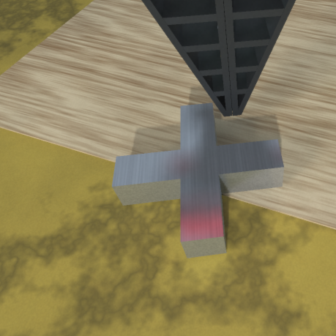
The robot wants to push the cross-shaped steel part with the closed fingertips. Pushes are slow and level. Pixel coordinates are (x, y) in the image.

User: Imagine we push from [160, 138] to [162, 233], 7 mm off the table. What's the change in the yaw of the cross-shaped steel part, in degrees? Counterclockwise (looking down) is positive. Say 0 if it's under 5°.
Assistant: 48
